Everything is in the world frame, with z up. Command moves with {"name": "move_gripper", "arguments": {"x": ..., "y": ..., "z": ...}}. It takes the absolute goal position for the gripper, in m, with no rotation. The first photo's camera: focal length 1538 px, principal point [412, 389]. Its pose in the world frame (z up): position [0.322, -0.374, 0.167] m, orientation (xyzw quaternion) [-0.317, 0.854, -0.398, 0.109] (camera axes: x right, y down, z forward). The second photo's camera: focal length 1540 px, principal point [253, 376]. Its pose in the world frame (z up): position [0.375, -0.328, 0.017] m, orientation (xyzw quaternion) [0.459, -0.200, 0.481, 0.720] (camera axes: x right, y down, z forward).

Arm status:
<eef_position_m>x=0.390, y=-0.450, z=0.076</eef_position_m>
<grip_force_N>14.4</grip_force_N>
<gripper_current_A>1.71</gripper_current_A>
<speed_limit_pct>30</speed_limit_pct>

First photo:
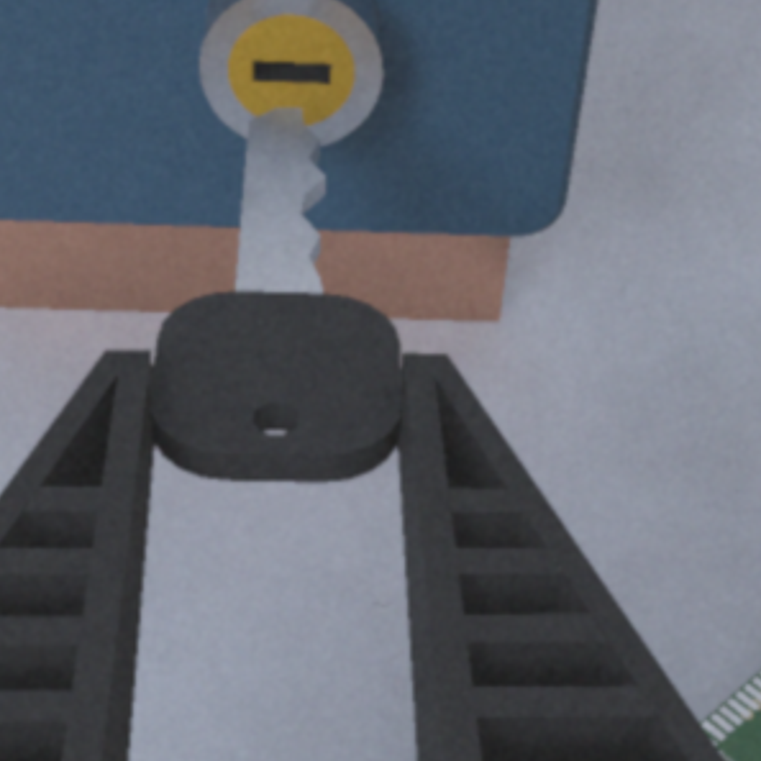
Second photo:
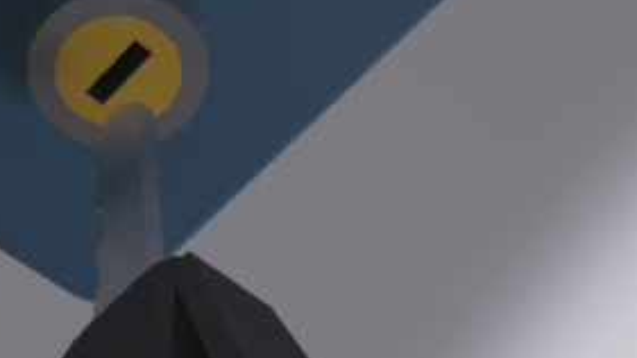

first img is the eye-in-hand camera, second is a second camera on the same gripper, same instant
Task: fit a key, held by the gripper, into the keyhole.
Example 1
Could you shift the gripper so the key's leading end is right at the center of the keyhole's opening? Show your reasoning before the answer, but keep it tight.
Now at x=0.390, y=-0.450, z=0.076
Move by x=0.006, y=-0.007, z=0.000
x: 0.390 + 0.006 = 0.396
y: -0.450 - 0.007 = -0.457
z: 0.076 + 0.000 = 0.076
Final answer: {"name": "move_gripper", "arguments": {"x": 0.396, "y": -0.457, "z": 0.076}}
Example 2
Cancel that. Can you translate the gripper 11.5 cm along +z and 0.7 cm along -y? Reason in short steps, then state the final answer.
Now at x=0.390, y=-0.450, z=0.076
Move by x=0.000, y=-0.007, z=0.115
x: 0.390 + 0.000 = 0.390
y: -0.450 - 0.007 = -0.457
z: 0.076 + 0.115 = 0.191
Final answer: {"name": "move_gripper", "arguments": {"x": 0.390, "y": -0.457, "z": 0.191}}
